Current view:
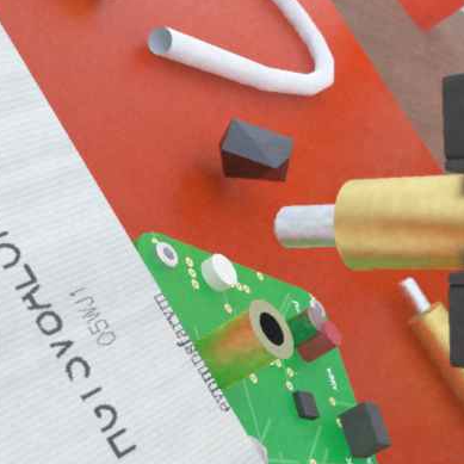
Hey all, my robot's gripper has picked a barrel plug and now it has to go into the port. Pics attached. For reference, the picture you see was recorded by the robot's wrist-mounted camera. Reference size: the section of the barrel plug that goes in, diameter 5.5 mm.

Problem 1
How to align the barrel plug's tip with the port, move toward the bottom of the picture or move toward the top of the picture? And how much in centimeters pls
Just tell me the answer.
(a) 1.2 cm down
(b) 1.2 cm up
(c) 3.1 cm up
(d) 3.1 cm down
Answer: a
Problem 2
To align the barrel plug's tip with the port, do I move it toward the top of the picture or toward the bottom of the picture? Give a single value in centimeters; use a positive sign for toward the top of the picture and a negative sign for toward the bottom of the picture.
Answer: -1.2
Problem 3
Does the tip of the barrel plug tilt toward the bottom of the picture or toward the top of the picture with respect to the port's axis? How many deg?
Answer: up, 27°
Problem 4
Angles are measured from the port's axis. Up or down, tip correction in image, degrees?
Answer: Down 27°
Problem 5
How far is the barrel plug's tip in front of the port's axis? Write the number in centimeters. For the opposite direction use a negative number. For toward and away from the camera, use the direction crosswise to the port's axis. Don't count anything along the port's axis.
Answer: 1.8
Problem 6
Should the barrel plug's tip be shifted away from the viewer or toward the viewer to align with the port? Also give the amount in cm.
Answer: away, 1.8 cm
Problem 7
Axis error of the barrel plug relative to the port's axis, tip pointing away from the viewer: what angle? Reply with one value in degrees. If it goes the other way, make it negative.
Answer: 11
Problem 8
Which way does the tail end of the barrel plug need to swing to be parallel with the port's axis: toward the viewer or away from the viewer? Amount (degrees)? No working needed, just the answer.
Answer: away, 11°
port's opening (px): (271, 329)
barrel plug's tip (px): (281, 227)
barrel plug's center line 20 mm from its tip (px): (419, 223)
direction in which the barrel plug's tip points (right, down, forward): [-0.93, 0.02, 0.37]
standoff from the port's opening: 1.9 cm
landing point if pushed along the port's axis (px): (175, 295)
